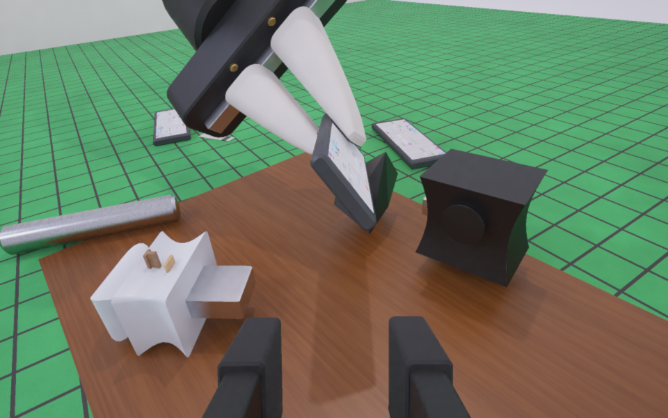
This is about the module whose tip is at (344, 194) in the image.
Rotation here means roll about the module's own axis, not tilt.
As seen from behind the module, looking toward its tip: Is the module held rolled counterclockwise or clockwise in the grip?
counterclockwise
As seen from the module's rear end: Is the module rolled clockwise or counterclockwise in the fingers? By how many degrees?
counterclockwise, 8.8°
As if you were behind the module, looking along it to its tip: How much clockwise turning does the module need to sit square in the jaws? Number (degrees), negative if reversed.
8.8
